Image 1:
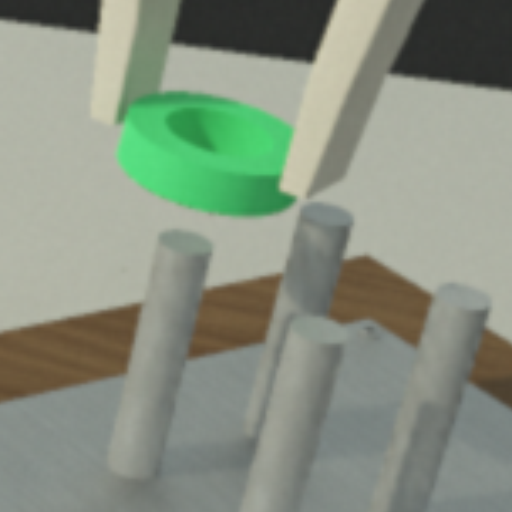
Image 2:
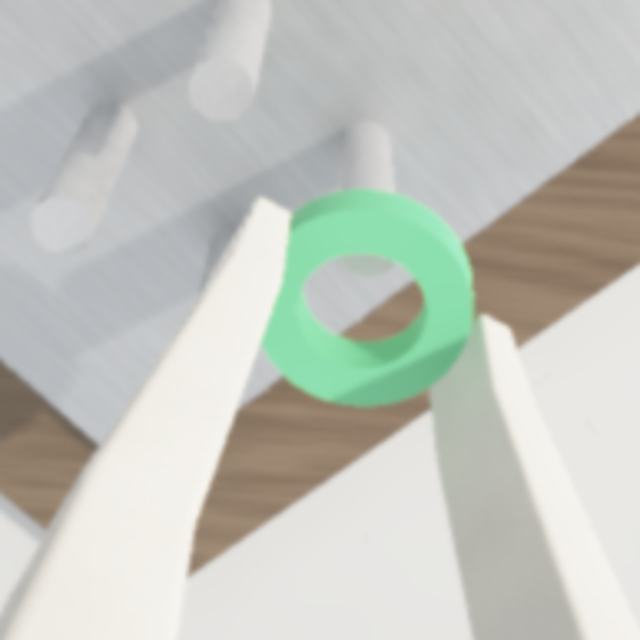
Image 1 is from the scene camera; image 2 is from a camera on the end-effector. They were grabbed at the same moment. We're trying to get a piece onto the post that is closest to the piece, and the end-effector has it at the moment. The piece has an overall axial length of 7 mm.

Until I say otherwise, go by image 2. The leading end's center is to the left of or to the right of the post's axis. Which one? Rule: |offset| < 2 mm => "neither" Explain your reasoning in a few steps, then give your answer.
Leading end at (364, 287), post at (368, 249)
Gap along the axis ≈ 11.5 mm
Pushed straight on, it lands at (363, 249)
Its miss has a component of 5.3 px left
Scale that way ≈ 7.07 px/mm
Offset = 5.3 / 7.07 = 0.7 mm
Final answer: neither
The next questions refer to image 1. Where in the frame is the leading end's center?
(206, 174)
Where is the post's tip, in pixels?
(185, 242)
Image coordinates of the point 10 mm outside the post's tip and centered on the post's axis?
(199, 183)
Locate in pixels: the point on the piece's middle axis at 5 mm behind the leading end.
(215, 144)
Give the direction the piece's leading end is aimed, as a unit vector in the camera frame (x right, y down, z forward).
[-0.16, 0.81, 0.57]
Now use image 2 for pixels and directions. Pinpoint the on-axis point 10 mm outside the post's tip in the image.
(369, 281)
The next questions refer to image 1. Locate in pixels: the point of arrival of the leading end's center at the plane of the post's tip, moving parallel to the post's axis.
(190, 242)
